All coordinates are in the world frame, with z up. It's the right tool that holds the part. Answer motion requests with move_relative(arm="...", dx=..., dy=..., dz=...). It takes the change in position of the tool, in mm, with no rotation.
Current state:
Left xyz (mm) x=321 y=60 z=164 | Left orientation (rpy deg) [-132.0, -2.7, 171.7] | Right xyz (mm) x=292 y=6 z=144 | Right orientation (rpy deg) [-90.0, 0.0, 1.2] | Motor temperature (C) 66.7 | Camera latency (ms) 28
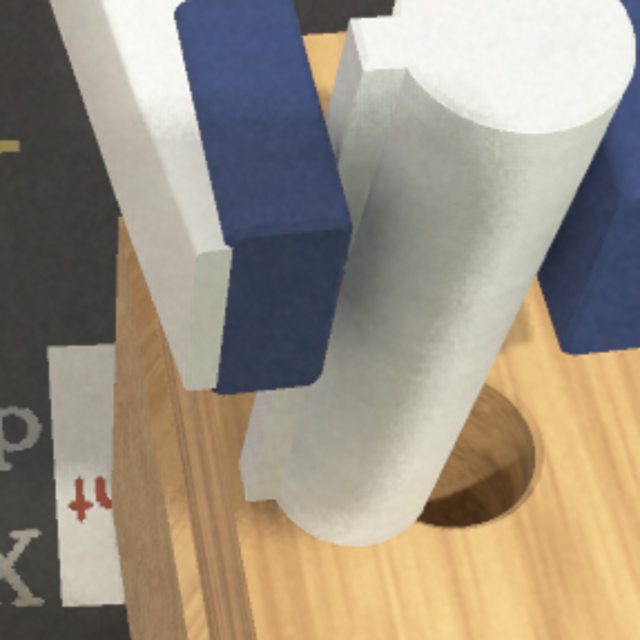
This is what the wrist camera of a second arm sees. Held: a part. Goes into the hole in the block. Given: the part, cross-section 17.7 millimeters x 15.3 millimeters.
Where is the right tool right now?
x=292 y=6 z=144
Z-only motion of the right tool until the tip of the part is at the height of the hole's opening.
move_relative(arm="right", dx=0, dy=0, dz=-1)
